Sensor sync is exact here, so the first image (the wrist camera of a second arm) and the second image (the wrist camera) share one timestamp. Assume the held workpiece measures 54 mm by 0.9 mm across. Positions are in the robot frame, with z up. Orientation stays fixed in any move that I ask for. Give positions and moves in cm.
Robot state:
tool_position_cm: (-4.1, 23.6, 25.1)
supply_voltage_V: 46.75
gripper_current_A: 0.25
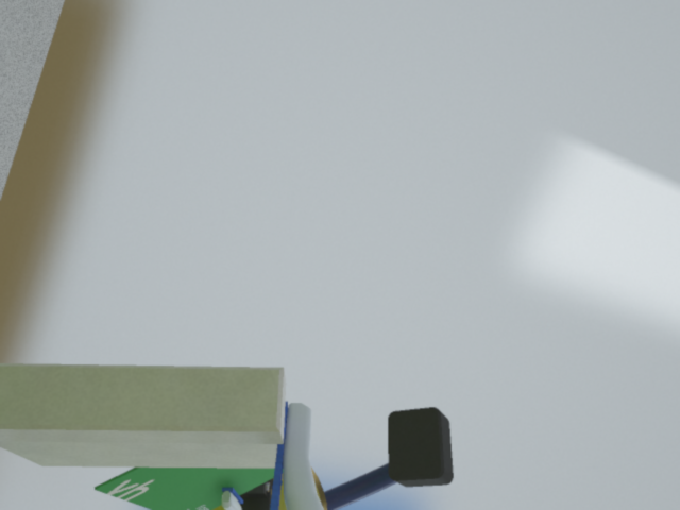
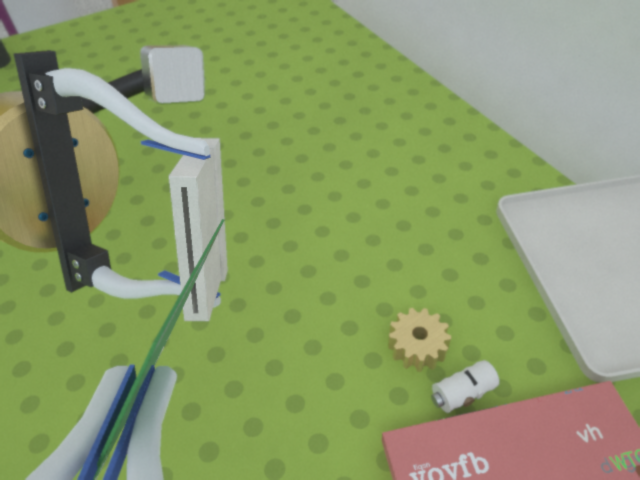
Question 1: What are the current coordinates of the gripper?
(-4.1, 23.6, 25.1)

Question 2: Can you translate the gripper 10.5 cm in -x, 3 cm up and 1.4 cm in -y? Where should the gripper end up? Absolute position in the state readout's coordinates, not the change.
(-14.6, 22.2, 28.1)
